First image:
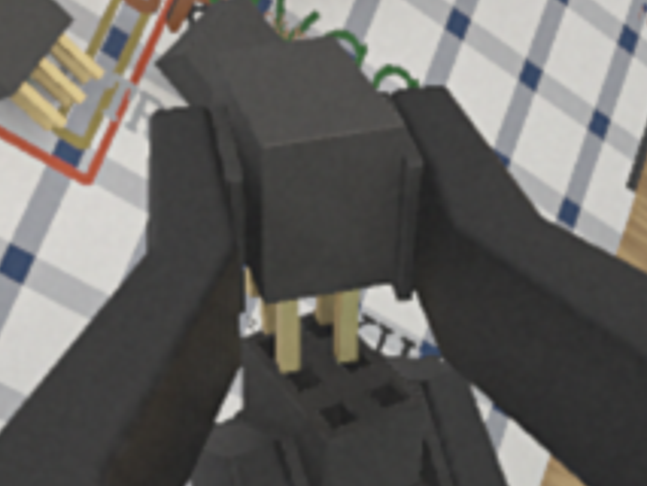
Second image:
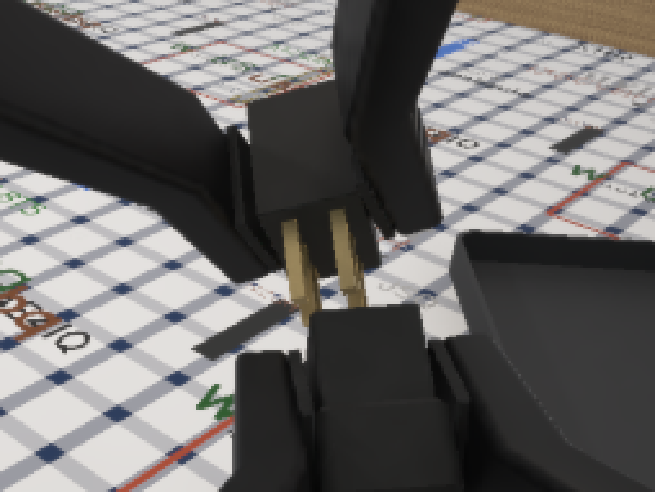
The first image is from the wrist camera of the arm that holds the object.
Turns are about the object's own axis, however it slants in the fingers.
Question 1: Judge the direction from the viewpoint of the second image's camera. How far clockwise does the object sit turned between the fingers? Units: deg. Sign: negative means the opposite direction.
8
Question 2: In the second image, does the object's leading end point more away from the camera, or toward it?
toward
